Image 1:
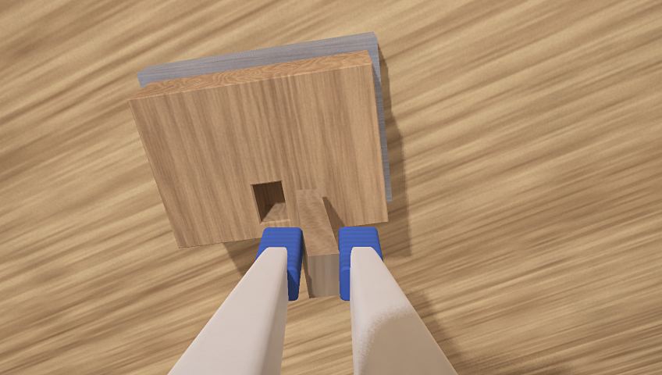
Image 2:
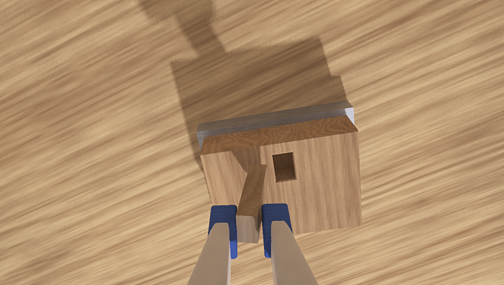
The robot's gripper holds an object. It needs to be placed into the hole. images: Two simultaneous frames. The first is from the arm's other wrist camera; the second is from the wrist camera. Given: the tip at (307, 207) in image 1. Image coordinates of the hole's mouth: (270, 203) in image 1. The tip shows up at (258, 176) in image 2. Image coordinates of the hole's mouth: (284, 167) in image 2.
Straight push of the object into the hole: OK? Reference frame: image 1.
No. Tilt the object's back end 8° left and 3° farther from the camera, pivoting on its tip. Turn it 8° counterclockwise, as seen from its back end. Shift the object 12 mm left and 3 mm farther from the camera. Then slide it straight in.
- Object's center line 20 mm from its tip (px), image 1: (315, 238)
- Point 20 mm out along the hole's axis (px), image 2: (288, 189)
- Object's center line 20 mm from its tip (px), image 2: (253, 201)
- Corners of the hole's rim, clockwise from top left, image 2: (272, 155), (292, 152), (295, 178), (276, 181)
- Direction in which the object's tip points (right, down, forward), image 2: [0.13, -0.44, 0.89]
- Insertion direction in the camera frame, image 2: [-0.01, -0.41, 0.91]
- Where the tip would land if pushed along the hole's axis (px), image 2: (258, 170)
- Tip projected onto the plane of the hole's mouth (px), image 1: (308, 199)
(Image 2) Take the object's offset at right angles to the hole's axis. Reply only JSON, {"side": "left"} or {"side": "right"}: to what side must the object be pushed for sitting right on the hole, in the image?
{"side": "right"}
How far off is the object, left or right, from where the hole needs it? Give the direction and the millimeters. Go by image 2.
13 mm left
